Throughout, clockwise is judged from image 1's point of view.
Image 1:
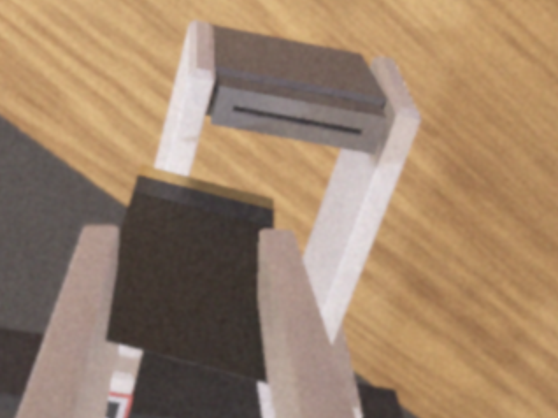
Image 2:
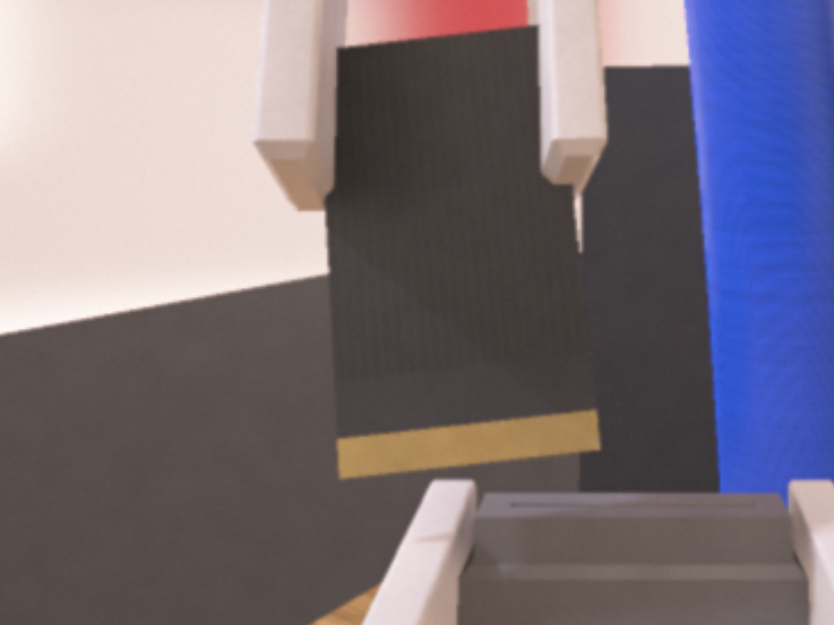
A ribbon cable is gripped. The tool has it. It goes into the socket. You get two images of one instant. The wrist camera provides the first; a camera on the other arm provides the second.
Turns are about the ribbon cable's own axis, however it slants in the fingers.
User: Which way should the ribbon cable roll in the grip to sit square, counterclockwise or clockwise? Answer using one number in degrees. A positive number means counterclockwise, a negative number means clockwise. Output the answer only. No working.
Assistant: 11.8
